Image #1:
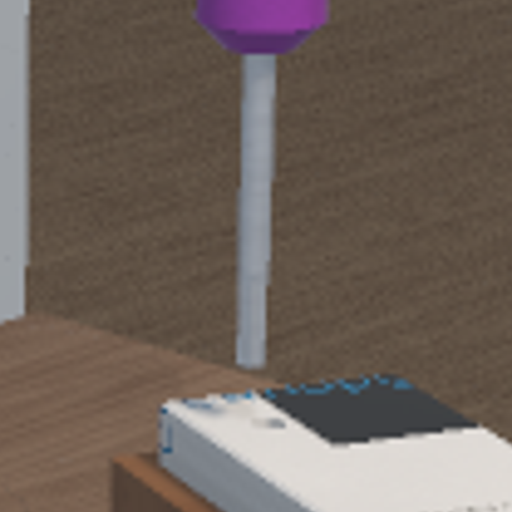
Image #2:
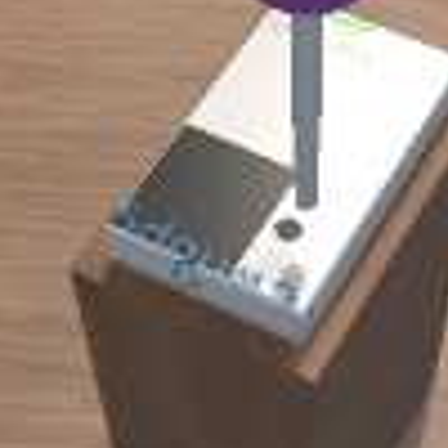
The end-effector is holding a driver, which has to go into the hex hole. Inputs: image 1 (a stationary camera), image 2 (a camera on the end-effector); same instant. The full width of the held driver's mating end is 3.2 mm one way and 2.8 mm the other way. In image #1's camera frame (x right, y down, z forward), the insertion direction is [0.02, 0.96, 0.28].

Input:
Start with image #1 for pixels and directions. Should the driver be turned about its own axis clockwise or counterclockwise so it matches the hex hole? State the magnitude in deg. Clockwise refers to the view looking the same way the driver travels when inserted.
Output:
Unclear from this view: probably between 20° clockwise and 24° counterclockwise. A closer look or another angle would help.
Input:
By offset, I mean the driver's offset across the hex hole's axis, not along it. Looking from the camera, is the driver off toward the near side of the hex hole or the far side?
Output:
Near side
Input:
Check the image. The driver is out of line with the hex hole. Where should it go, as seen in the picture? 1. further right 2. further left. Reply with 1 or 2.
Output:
1
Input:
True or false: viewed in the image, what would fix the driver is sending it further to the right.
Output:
True
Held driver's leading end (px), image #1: (250, 364)
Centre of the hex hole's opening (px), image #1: (268, 423)
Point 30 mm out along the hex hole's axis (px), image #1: (276, 148)
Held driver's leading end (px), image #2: (306, 202)
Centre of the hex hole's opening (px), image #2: (288, 230)
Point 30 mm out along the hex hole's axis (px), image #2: (290, 58)
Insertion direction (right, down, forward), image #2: [-0.02, 0.49, 0.87]
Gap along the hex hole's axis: 7 mm
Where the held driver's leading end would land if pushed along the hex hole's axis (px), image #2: (305, 236)
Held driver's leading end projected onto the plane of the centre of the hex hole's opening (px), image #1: (249, 426)
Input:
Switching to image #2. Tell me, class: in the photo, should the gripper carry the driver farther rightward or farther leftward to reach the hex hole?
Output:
It should carry it farther leftward.
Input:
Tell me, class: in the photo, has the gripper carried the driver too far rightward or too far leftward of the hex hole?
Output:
It has carried it too far rightward.
